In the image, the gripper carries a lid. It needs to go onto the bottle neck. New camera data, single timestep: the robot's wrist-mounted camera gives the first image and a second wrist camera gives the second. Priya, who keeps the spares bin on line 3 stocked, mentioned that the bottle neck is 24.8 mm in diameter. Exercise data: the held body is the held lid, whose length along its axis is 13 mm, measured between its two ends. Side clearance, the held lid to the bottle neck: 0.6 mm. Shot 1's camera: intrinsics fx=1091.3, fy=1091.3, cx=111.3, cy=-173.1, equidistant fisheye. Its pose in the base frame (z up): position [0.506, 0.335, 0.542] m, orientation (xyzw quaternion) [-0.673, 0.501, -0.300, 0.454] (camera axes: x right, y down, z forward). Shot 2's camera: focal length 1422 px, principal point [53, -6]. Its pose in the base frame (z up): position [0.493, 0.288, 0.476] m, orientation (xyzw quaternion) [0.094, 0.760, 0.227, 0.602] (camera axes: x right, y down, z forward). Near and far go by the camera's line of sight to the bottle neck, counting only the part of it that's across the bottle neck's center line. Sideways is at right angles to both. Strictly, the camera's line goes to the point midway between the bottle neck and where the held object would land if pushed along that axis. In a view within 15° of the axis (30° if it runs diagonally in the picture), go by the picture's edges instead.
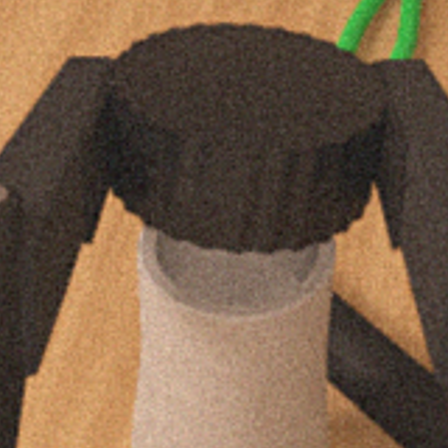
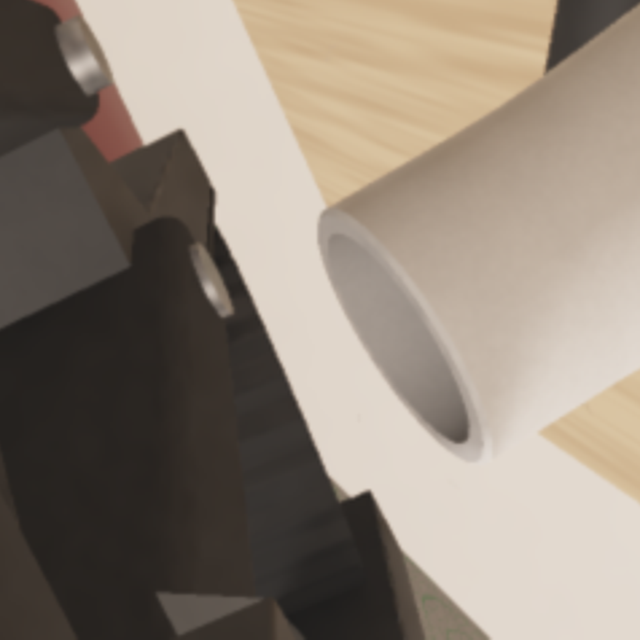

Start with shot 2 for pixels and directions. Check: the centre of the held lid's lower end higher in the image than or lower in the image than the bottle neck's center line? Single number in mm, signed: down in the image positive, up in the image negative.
-0.4
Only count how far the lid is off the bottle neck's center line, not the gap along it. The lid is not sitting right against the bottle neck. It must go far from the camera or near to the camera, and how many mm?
Near to the camera, by 1.1 mm.
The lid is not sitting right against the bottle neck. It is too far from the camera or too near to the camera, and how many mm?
Too far from the camera, by 1.1 mm.
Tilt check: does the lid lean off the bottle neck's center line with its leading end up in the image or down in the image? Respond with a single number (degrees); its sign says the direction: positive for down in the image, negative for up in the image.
+8
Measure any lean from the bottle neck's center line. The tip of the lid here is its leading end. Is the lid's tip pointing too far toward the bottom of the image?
Yes
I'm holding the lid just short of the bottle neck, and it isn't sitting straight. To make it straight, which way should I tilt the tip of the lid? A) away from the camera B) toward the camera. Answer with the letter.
A
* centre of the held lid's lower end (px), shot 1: [239, 176]
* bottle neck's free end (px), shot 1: [237, 244]
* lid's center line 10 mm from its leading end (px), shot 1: [248, 103]
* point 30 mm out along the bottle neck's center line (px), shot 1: [241, 51]
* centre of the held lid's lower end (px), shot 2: [287, 395]
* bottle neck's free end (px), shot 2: [395, 337]
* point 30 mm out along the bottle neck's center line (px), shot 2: [95, 517]
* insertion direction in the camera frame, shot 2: [0.87, -0.46, 0.17]
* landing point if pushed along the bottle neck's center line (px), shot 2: [389, 334]
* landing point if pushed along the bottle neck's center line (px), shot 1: [237, 237]
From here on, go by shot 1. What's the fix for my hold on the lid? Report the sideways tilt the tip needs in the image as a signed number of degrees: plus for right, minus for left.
5°
